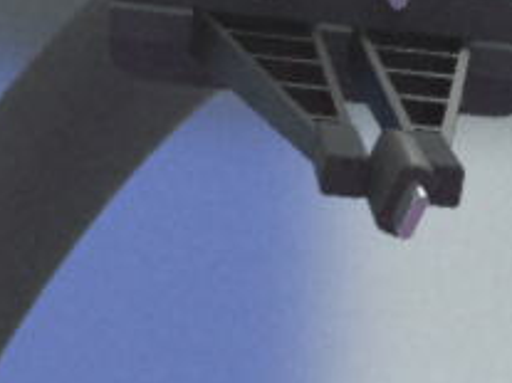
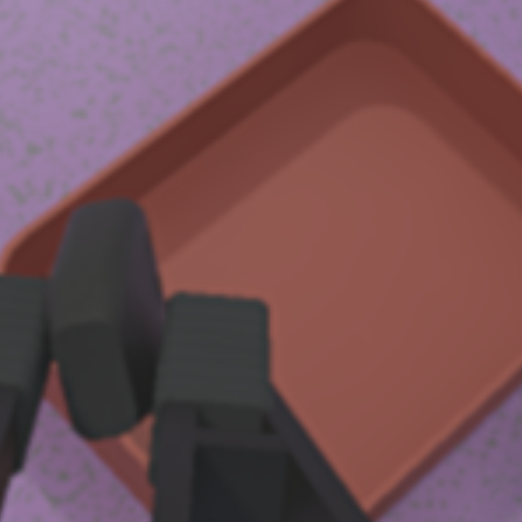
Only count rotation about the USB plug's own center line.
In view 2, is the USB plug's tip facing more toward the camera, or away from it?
away
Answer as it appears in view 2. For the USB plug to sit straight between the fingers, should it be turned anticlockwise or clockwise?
clockwise
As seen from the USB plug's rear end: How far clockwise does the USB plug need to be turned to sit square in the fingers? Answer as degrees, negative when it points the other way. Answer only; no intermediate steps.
17
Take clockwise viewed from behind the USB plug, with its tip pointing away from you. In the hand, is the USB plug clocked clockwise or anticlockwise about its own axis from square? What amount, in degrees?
anticlockwise, 17°
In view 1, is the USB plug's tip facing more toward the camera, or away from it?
toward
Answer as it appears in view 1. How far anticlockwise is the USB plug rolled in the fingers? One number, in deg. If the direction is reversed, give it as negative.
-17
